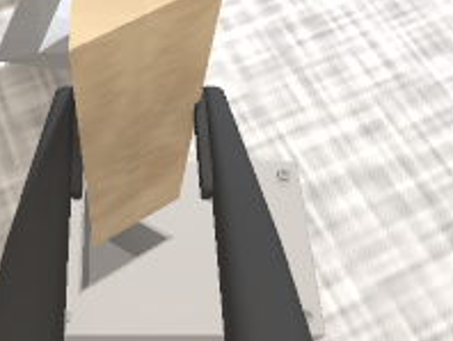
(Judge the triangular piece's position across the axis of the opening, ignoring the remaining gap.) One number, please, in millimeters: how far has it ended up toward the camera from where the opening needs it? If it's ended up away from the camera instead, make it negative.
+2.1 mm
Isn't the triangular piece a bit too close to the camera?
Yes
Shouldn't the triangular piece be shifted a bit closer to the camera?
No
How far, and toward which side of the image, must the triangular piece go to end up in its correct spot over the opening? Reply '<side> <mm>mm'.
left 3.6mm
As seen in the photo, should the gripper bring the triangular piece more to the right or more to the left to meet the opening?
It should bring it more to the left.
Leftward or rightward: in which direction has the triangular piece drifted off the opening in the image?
Rightward
